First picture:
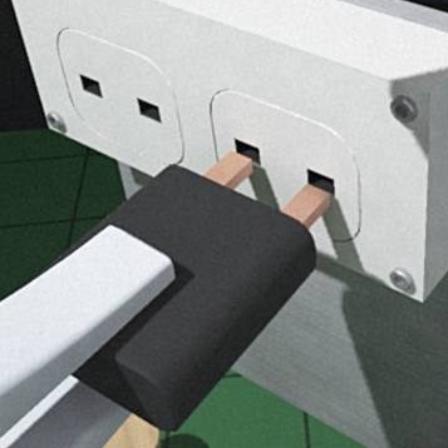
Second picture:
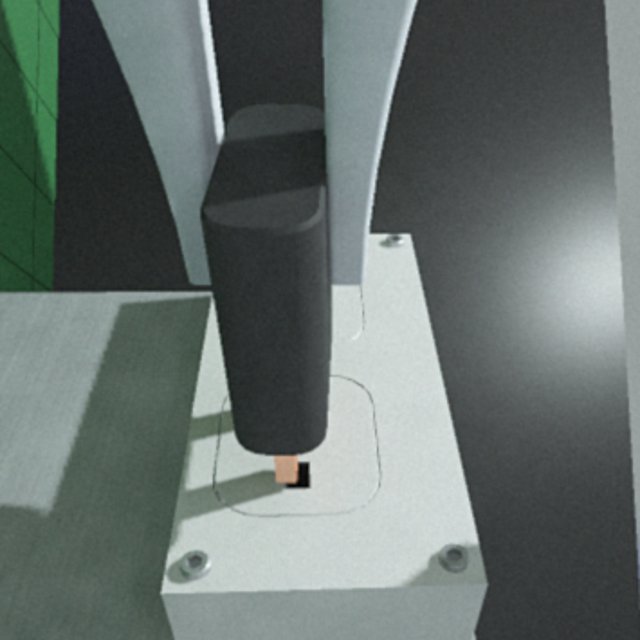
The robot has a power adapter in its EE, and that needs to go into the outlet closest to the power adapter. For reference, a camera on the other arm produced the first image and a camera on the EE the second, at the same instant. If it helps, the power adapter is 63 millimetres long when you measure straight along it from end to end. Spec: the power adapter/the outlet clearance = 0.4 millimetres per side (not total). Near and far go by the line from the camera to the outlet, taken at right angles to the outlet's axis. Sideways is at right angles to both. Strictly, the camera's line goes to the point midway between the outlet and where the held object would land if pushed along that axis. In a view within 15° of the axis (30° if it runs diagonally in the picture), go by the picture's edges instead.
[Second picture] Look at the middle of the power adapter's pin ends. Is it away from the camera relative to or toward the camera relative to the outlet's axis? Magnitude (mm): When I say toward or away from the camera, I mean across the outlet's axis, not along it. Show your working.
The second picture: tip at [291, 433], outlet at [297, 438]
The first picture: tip at [280, 176], outlet at [283, 167]
Let g be the gap along the axis, d the offset away from the second picture's camera, and s the offset to the right in the second picture
s ≈ -1.3 mm
In the second picture it looks 1.1 mm out along the axis: 0.71 g + 0.71 d = 1.1
In the first picture it looks 1.2 mm across the axis (down is positive): -0.75 d - 0.66 s = 1.2
Solving: g = 2.0 mm, d = -0.5 mm
Answer: 0.5 mm toward
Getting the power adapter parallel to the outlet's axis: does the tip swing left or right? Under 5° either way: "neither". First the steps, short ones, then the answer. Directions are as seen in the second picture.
Tip at [291, 433]
50 mm back along its center line: [276, 231]
If it were straight, that would be at [281, 224]
The difference has a component of 4.8 px left
At about 5.95 px/mm, that's 4.8 / 5.95 = 0.8 mm
Its tail end leans asin(0.8 / 50) = 1° that way, so its tip points right
Answer: neither
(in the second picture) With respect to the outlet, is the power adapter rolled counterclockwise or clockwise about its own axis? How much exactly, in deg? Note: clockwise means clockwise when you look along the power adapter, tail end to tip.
4° clockwise
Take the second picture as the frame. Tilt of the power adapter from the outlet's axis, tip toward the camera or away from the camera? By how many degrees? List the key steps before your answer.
Tip at [291, 433]
50 mm back along its center line: [276, 231]
If it were straight, that would be at [281, 224]
The difference has a component of 6.6 px toward the camera
At about 2.88 px/mm, that's 6.6 / 2.88 = 2.3 mm
Its tail end leans asin(2.3 / 50) = 3° that way, so its tip points away from the camera
Answer: 3° away
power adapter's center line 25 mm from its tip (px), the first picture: [214, 241]
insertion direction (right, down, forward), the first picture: [0.55, -0.50, 0.67]
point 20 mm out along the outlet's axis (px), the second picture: [295, 368]
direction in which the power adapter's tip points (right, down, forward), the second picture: [-0.02, 0.69, 0.72]
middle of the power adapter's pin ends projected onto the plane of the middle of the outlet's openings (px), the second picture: [291, 439]
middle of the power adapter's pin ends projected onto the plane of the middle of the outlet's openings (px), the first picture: [285, 172]
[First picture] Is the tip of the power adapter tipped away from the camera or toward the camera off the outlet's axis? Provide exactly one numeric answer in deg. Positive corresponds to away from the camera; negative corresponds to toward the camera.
+1
